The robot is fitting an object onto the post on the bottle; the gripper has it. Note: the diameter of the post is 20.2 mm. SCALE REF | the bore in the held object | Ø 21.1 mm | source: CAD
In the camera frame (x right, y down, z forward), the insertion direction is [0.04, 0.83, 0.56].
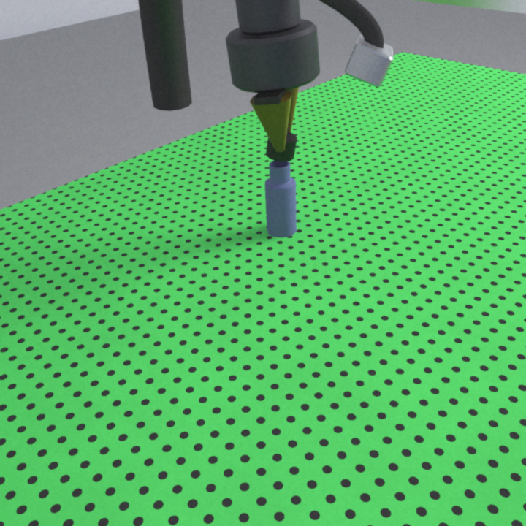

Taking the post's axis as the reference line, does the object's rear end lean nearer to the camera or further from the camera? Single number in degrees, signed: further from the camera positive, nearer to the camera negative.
-3

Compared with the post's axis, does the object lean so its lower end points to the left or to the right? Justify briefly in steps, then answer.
Lower end at (279, 155)
10 mm back along its center line: (281, 145)
If it were straight, that would be at (279, 145)
The difference has a component of 1.8 px to the right
At about 1.07 px/mm, that's 1.8 / 1.07 = 1.7 mm
Its rear end leans asin(1.7 / 10) = 10° that way, so its lower end points to the left
Answer: Left

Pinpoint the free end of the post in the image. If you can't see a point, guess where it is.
(279, 163)

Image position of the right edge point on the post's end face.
(289, 163)

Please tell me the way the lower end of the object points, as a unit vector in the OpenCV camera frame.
[-0.12, 0.79, 0.60]

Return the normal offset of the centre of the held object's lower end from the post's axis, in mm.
1.8 mm
